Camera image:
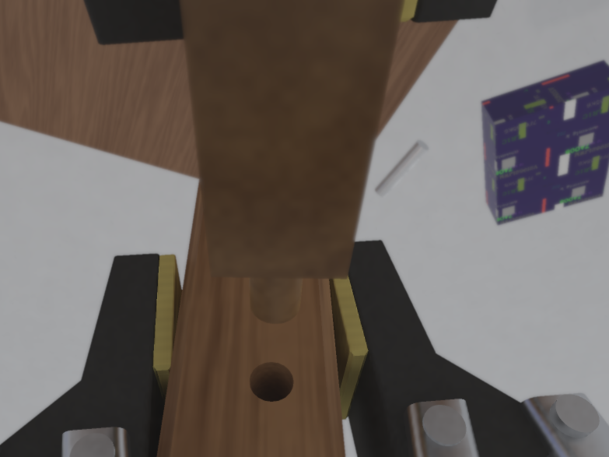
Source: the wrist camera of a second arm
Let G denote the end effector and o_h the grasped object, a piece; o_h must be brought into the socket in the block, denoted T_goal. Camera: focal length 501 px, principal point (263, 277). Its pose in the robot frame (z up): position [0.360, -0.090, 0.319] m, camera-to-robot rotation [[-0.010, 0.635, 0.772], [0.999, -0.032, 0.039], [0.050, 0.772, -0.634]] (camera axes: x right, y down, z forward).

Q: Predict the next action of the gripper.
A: It's lined up and straight, so slide it straight in.
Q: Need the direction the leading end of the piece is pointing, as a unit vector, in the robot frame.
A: [1.00, 0.00, 0.02]
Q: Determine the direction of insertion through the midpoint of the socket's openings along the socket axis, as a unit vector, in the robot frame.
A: [1.00, 0.00, 0.02]
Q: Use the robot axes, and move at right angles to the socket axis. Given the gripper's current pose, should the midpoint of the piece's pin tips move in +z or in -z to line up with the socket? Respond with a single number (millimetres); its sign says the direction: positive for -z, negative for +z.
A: 0
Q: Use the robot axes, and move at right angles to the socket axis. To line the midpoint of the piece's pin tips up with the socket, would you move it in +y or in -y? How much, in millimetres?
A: 0 mm
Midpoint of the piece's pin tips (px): (274, 162)
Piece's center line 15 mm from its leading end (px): (278, 40)
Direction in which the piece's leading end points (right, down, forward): [-0.01, 0.65, 0.76]
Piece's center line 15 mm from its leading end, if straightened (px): (278, 40)
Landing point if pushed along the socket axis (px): (271, 244)
